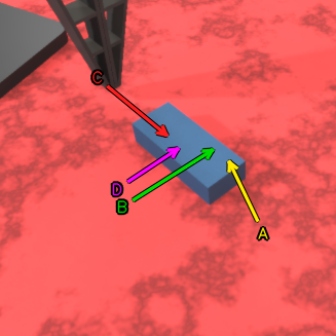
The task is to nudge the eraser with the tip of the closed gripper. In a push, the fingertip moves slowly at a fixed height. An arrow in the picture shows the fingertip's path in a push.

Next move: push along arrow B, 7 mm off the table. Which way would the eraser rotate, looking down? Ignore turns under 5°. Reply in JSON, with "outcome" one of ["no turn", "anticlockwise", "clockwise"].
{"outcome": "anticlockwise"}
